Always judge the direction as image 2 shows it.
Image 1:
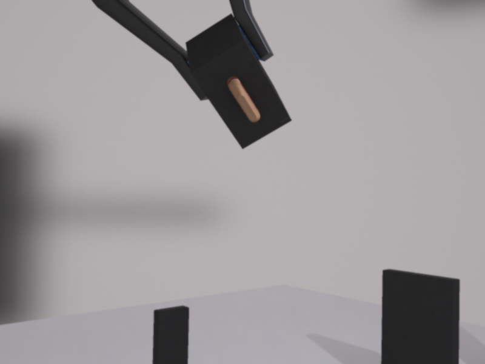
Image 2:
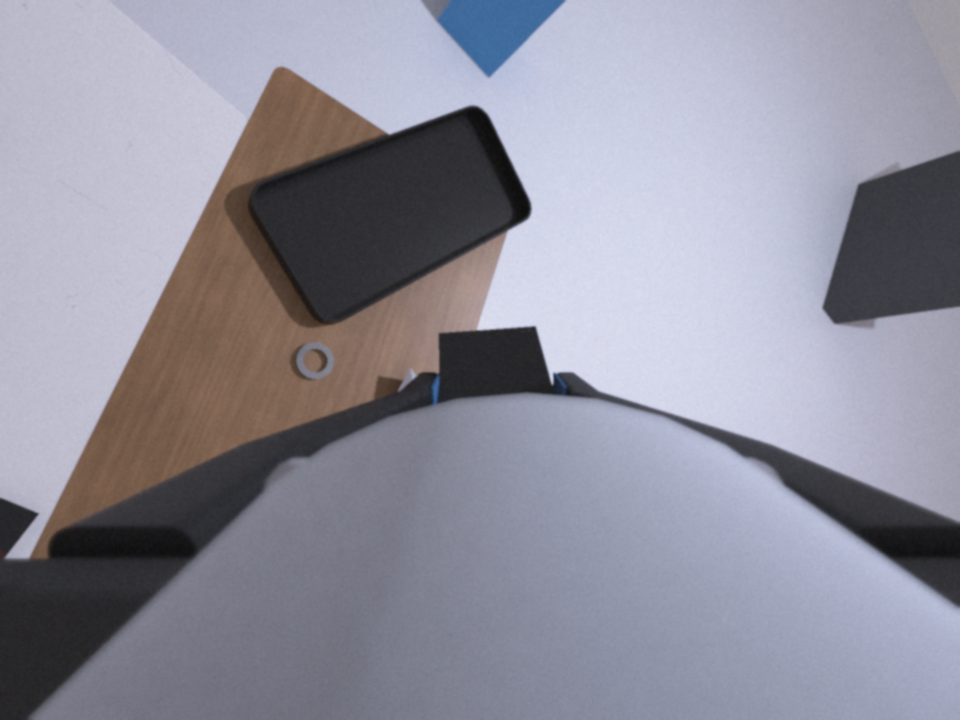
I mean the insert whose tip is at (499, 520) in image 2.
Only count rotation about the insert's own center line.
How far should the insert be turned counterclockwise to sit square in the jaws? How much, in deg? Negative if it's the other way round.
-4
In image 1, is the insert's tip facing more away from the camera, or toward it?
toward
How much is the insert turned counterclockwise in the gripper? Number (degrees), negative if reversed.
4
